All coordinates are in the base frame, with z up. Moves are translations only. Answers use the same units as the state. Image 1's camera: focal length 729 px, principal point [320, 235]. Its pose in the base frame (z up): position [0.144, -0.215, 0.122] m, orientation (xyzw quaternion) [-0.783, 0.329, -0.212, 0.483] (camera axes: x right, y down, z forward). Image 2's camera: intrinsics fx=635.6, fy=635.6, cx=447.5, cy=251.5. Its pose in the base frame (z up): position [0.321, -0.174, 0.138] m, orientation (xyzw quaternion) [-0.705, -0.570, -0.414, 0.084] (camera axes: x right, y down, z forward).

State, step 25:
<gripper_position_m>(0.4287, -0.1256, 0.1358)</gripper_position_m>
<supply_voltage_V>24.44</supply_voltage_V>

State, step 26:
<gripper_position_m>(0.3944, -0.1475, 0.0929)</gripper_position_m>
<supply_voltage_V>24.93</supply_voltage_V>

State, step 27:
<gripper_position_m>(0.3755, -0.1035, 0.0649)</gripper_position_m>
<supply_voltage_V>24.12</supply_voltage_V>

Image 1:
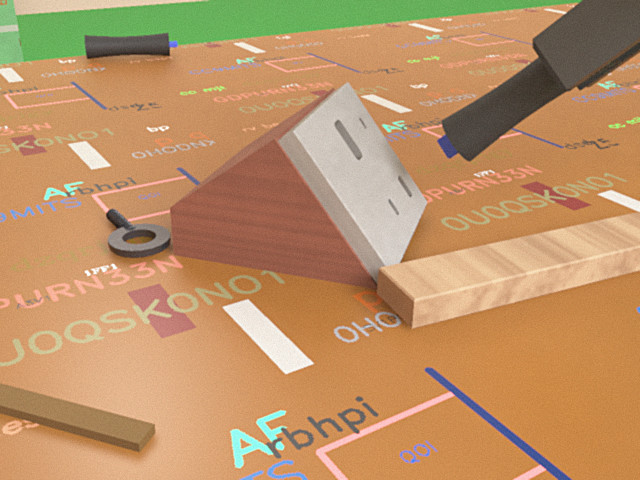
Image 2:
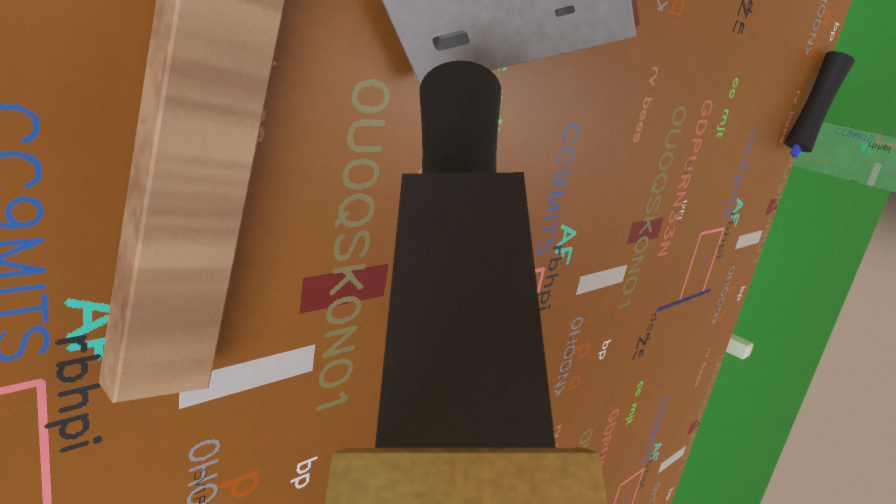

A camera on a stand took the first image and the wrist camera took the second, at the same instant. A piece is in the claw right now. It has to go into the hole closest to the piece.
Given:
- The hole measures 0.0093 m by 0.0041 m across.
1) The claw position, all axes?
(0.3755, -0.1035, 0.0649)
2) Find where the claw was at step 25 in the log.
(0.4287, -0.1256, 0.1358)
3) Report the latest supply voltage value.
24.12 V
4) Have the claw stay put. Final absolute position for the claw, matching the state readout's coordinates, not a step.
(0.3755, -0.1035, 0.0649)
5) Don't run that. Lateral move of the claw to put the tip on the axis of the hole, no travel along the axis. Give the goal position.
(0.3792, -0.1055, 0.0603)
